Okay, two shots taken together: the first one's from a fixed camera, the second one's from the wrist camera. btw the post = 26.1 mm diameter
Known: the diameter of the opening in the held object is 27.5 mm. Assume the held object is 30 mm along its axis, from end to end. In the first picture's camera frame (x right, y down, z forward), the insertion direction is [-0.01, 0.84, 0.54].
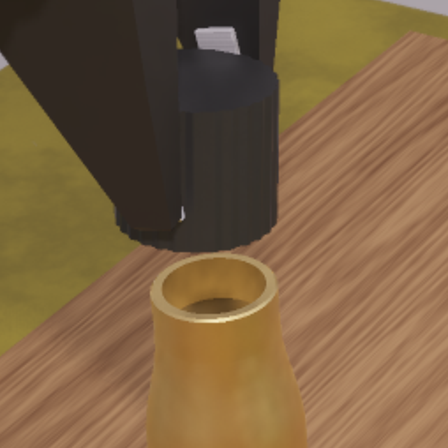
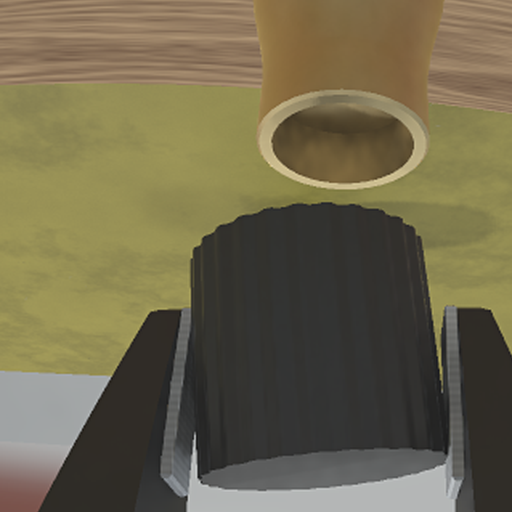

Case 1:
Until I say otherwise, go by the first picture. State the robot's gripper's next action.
Tilt the held object's tail end 4 deg to the left and 5 deg toward the viewer, pivoting on its leading end. Shift the held object 0.23 cm to the right and 0.39 cm away from the viewer. Then push it straight on.
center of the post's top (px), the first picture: [214, 285]
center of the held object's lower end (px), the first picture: [196, 216]
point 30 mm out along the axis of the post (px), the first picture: [203, 158]
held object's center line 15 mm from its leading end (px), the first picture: [196, 148]
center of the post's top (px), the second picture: [342, 146]
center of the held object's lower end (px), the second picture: [306, 259]
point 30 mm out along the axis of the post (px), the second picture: [337, 333]
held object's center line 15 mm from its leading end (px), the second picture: [315, 362]
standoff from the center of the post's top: 1.91 cm
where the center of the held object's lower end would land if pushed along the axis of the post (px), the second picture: [312, 146]
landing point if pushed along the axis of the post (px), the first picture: [203, 296]
